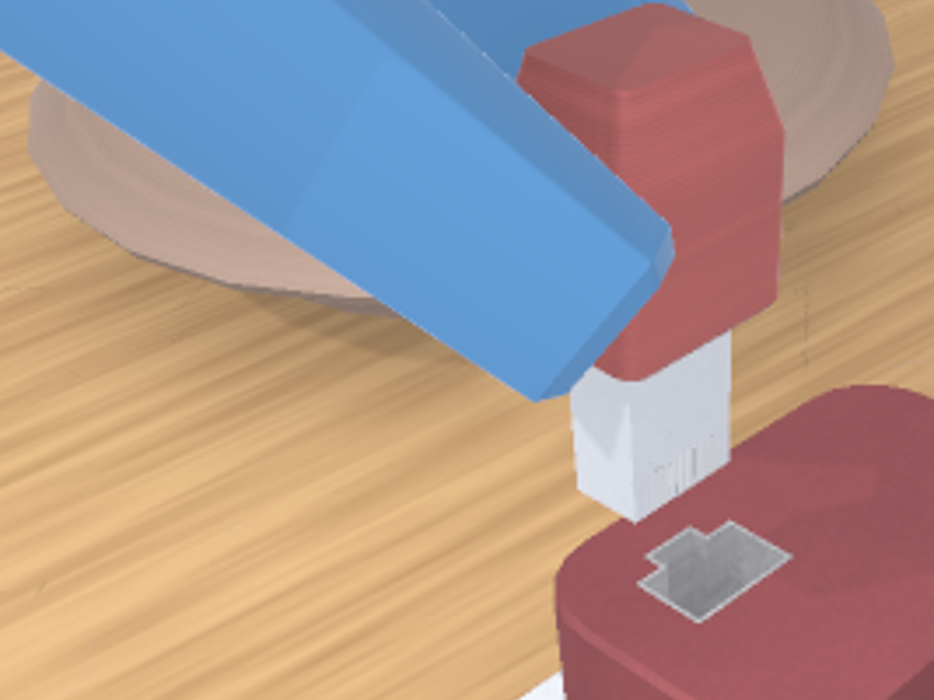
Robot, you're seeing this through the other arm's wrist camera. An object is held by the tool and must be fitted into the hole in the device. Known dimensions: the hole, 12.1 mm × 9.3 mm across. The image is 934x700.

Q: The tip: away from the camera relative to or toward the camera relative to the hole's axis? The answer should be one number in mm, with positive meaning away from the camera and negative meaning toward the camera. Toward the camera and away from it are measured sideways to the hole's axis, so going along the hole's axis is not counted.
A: -2.2
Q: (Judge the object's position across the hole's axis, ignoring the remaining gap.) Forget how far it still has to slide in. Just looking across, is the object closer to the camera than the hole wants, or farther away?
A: closer
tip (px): (654, 478)
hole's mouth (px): (715, 570)
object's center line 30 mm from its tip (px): (641, 110)
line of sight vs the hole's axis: 50.6 deg
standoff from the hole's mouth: 11.8 mm
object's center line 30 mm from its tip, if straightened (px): (641, 110)
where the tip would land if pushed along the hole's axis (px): (658, 585)
